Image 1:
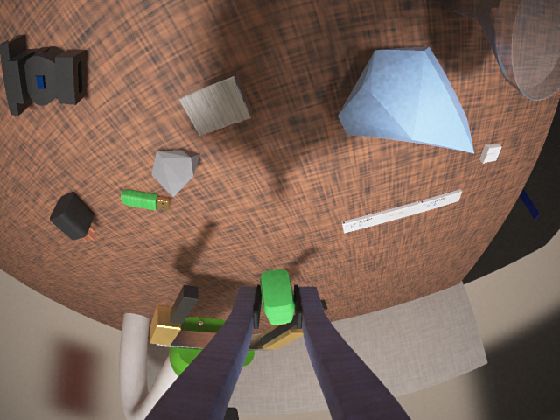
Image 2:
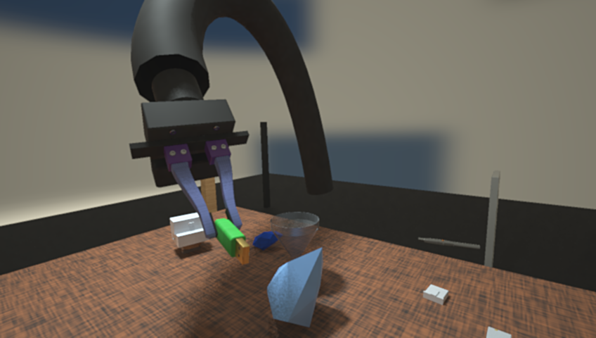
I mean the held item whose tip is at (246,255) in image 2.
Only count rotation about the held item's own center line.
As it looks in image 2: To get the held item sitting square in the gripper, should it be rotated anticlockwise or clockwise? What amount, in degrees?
anticlockwise, 8°
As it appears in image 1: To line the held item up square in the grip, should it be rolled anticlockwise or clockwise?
clockwise
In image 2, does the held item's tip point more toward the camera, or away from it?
toward
